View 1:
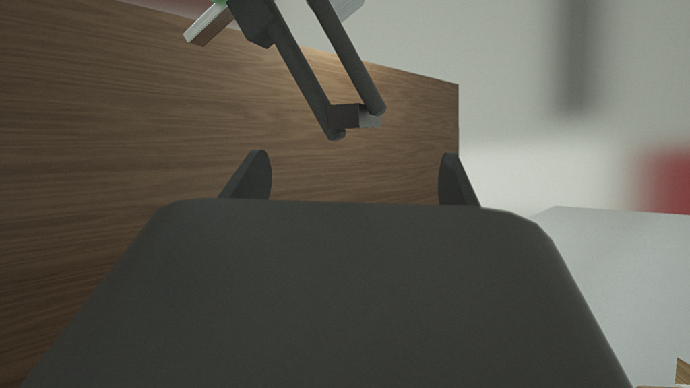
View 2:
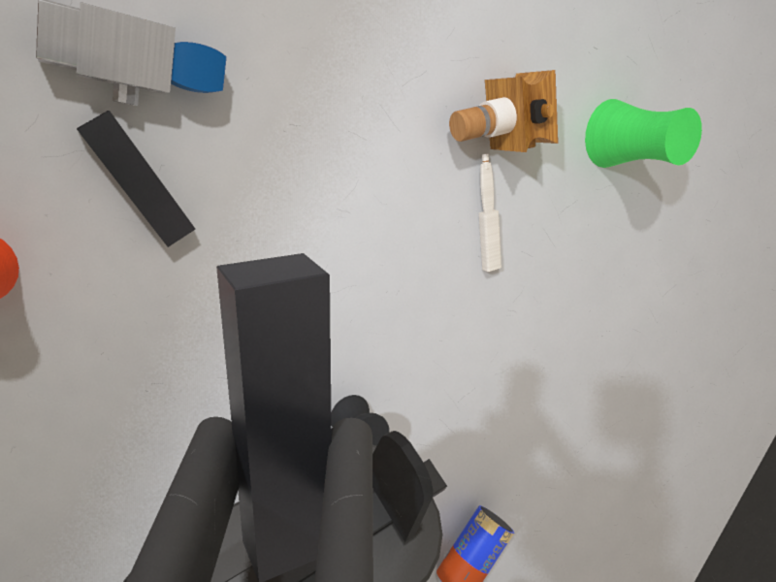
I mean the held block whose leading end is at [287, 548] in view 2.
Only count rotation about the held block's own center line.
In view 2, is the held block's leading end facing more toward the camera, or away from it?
away
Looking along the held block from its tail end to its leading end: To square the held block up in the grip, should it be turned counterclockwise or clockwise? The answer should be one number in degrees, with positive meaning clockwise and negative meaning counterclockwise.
+28
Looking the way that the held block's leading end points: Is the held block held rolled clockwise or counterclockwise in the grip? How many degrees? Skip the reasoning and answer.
counterclockwise, 28 degrees
